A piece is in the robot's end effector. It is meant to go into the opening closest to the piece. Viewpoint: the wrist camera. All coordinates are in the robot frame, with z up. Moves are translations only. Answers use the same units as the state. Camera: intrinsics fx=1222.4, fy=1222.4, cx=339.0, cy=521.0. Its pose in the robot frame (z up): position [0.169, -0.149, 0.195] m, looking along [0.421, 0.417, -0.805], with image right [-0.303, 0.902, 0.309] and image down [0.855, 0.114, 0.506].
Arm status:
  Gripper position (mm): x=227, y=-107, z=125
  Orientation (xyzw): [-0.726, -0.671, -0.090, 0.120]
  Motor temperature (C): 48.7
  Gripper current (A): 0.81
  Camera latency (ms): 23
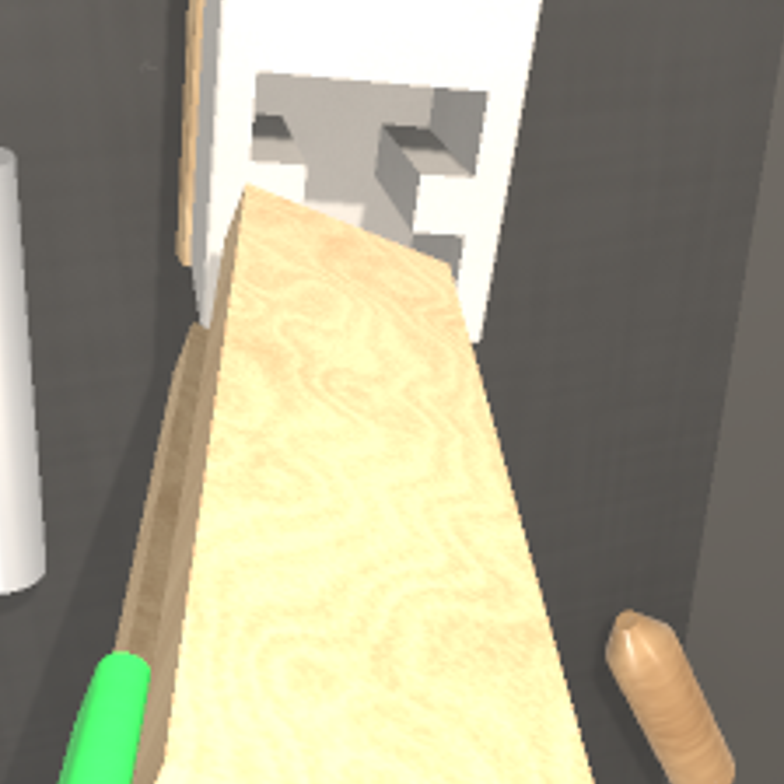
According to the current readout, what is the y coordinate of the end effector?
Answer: -107 mm
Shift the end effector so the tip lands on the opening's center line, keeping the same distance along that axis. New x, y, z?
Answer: x=212, y=-100, z=126
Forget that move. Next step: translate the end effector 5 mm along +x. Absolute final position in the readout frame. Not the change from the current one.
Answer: x=232, y=-107, z=125
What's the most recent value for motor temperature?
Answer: 48.7 C
